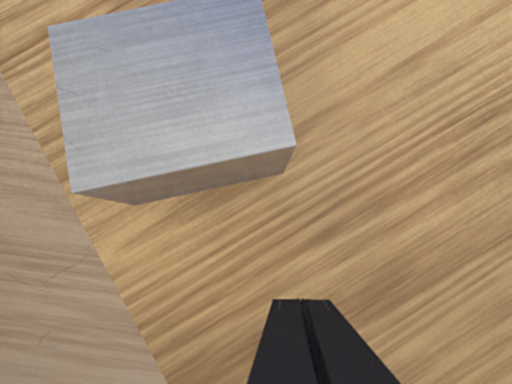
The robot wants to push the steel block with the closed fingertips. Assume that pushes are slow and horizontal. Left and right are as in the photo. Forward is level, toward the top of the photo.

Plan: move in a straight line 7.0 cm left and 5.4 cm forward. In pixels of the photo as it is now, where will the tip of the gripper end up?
(112, 156)

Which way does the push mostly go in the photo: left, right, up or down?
left

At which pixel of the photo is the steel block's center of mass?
(186, 112)

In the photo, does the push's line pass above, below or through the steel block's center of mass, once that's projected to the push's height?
Below it

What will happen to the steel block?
It slides, and turns clockwise by about 30° (seen from above).

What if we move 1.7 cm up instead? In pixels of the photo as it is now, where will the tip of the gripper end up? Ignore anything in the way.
(308, 318)

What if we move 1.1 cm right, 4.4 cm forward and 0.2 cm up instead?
(330, 180)

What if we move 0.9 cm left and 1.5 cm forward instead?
(274, 259)

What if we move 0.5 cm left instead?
(285, 303)
